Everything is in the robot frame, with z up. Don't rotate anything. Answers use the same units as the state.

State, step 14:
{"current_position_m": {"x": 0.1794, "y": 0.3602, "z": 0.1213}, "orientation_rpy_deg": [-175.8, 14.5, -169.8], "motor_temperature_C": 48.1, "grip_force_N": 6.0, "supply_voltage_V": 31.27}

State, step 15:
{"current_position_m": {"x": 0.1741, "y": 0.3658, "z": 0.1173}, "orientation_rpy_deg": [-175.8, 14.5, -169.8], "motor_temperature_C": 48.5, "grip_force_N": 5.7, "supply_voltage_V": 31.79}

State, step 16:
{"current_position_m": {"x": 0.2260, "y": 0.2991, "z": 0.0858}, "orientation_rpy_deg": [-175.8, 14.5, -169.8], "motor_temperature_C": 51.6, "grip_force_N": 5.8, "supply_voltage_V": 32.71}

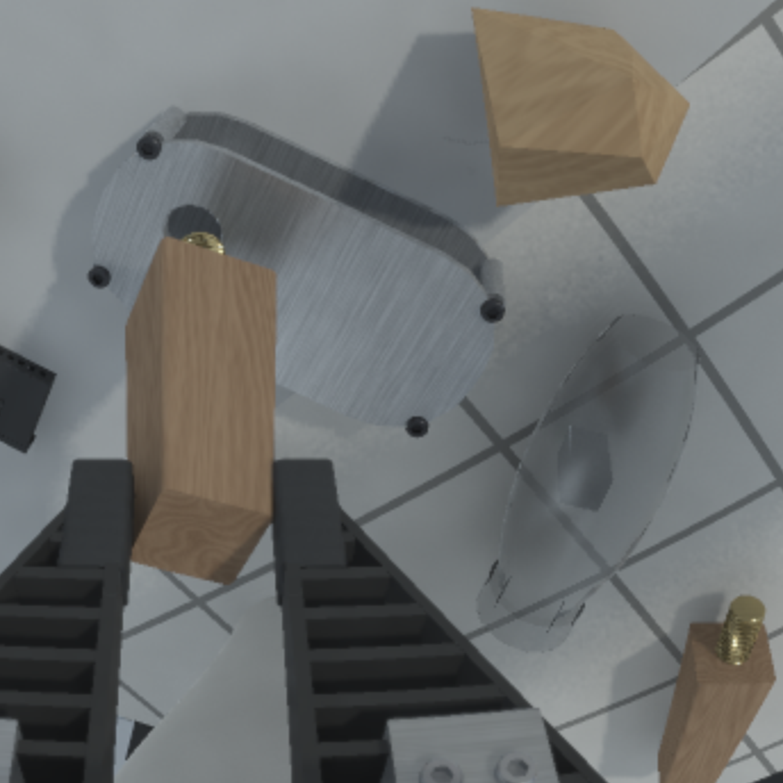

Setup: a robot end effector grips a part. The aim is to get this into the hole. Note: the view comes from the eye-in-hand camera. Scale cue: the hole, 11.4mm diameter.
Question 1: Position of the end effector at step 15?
{"x": 0.1741, "y": 0.3658, "z": 0.1173}

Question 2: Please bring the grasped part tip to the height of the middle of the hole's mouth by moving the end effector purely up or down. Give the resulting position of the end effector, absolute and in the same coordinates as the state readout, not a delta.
{"x": 0.2260, "y": 0.2991, "z": 0.0818}

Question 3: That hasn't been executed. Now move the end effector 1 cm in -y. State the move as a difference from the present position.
{"x": 0.0000, "y": -0.0100, "z": 0.0000}
